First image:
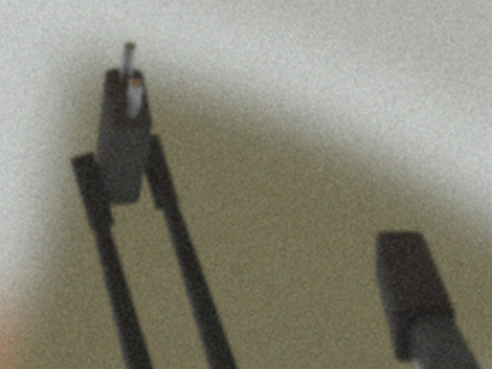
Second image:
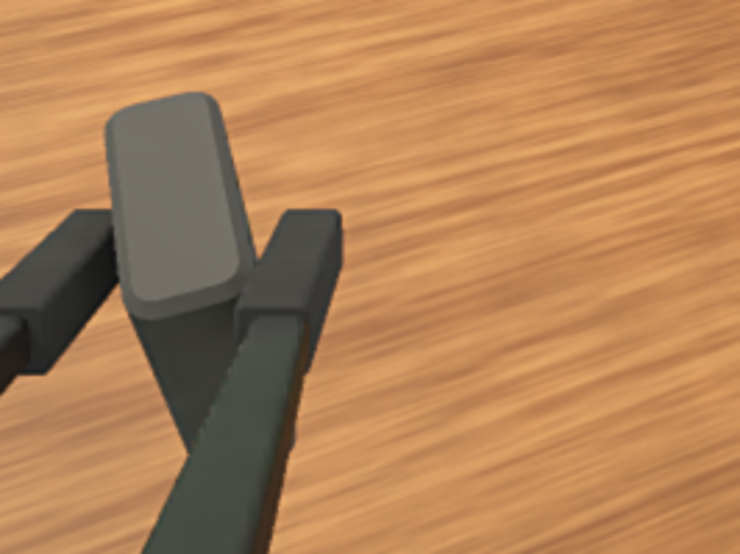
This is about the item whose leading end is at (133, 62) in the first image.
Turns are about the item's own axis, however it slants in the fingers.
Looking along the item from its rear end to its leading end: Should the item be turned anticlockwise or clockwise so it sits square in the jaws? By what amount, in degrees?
18.1° clockwise

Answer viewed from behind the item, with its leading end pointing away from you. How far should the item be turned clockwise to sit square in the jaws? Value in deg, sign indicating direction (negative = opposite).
18.1
